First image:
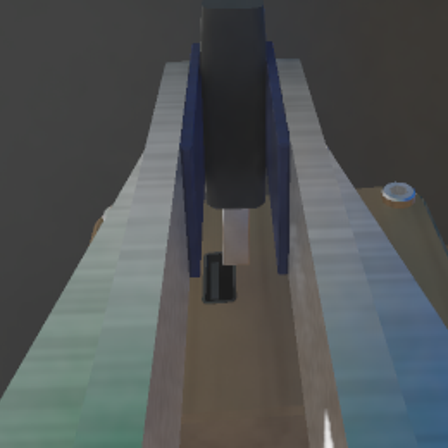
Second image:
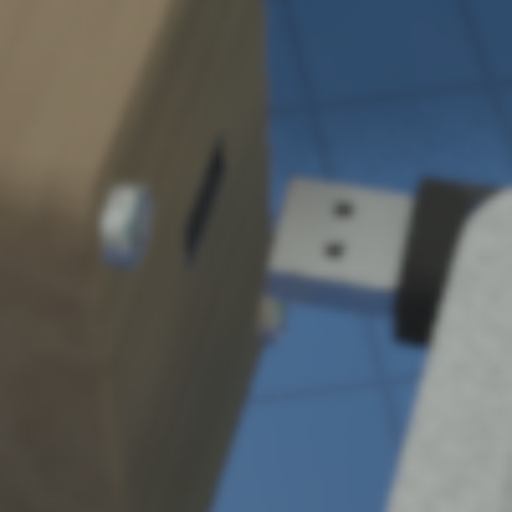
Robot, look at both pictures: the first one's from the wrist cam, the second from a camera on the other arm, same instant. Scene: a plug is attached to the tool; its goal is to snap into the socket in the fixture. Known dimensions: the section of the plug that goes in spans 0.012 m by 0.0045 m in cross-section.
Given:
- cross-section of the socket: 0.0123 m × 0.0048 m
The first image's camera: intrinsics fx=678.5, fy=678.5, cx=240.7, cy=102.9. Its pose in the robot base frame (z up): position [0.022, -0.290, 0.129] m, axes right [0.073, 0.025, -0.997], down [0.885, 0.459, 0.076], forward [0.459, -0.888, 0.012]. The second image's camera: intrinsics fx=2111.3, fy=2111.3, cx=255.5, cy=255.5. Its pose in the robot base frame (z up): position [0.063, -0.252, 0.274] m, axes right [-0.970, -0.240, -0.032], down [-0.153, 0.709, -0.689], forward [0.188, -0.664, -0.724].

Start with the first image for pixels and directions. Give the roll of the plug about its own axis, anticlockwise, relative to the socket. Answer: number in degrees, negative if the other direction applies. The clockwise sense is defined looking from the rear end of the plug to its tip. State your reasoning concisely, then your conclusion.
Across its tip, its midline runs from [223, 244] to [249, 244]
Matched to the socket, that would run from [223, 244] to [249, 244]
So it's rolled about 0°
Final answer: 0
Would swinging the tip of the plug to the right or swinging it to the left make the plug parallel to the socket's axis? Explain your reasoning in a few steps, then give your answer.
Tip at [236, 244]
30 mm back along its center line: [233, 87]
If it were straight, that would be at [221, 91]
The difference has a component of 13.0 px to the right
At about 6.41 px/mm, that's 13.0 / 6.41 = 2.0 mm
Its rear end leans asin(2.0 / 30) = 4° that way, so its tip points to the left
Final answer: right
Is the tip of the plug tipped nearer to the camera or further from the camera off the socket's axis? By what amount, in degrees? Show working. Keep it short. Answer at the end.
If it were straight, the plug would be seen about 51° from end-on
It's seen about 54° from end-on
Its rear end leans 54 - 51 = 3° further from the camera, so its tip points nearer to the camera
Final answer: nearer, 3 degrees
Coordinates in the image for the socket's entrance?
[219, 276]
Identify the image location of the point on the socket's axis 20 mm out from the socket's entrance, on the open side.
[208, 183]
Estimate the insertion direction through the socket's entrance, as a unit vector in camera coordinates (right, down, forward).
[0.07, 0.89, 0.46]
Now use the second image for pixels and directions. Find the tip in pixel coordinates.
[277, 237]
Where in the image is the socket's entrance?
[204, 200]
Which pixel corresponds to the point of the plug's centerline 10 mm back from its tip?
[383, 254]
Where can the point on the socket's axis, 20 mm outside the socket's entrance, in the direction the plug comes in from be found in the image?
[417, 233]
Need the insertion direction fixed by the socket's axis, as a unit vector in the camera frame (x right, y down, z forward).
[-0.97, -0.15, 0.19]
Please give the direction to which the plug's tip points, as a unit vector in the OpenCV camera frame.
[-0.98, -0.16, 0.11]
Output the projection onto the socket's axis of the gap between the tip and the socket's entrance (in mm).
6.8 mm
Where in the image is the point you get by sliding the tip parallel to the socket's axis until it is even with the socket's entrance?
[207, 226]
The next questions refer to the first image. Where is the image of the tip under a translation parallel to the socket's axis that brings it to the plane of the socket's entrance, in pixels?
[239, 274]
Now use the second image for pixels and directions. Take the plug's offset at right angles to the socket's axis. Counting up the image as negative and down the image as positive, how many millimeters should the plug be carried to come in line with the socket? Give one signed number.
-2.3 mm
